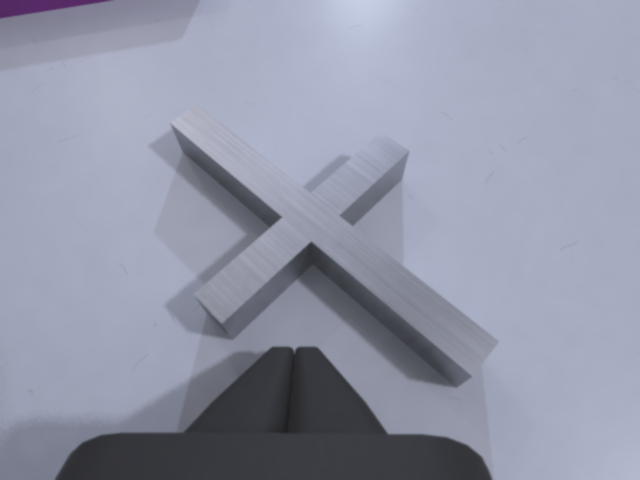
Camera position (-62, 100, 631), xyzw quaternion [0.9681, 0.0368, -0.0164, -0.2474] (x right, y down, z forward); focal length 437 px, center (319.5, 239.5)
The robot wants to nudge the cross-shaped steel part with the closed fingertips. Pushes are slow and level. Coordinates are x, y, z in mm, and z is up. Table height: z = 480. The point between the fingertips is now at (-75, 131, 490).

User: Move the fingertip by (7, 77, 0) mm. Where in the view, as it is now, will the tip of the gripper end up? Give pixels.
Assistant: (333, 172)

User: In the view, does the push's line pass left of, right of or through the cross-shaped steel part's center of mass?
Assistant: Right of it

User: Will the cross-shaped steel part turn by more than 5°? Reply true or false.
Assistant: true

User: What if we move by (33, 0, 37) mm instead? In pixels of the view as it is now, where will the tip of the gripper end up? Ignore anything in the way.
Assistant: (422, 340)

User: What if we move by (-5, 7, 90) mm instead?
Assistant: (224, 170)
